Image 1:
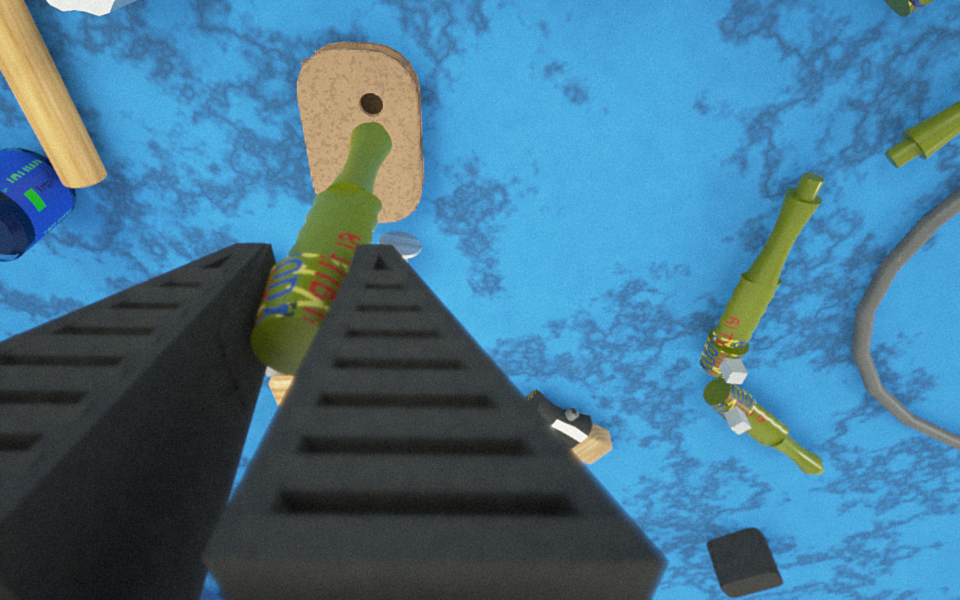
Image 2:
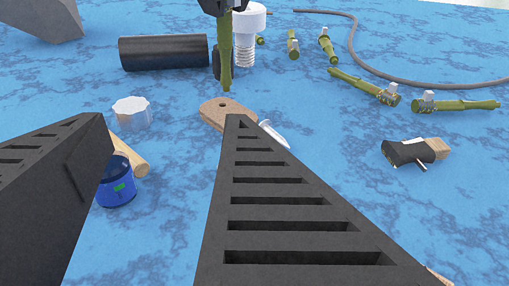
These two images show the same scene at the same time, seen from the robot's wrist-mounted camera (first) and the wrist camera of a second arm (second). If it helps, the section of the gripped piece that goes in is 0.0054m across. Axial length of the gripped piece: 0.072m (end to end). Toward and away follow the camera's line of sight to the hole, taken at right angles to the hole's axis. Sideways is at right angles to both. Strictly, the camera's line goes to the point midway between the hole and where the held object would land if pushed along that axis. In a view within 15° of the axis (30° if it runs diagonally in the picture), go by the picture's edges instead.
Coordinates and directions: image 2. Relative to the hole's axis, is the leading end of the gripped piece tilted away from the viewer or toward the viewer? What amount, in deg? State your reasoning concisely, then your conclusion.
Leading end at [226, 90]
50 mm back along its center line: [224, 21]
If it were straight, that would be at [224, 21]
The difference has a component of 0.1 px toward the viewer
At about 0.5 px/mm, that's 0.1 / 0.5 = 0.2 mm
Its back end leans asin(0.2 / 50) = 0° that way
So: 0°
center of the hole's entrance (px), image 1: [371, 105]
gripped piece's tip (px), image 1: [374, 132]
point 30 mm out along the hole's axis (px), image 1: [348, 156]
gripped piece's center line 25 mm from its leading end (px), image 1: [356, 182]
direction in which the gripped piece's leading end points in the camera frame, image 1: [0.01, -0.63, 0.78]
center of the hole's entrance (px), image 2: [222, 104]
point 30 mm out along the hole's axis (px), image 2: [221, 68]
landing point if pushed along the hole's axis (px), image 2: [226, 104]
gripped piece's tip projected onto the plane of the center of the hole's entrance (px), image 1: [382, 113]

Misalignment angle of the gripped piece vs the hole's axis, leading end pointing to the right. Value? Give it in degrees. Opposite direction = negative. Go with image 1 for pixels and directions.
0
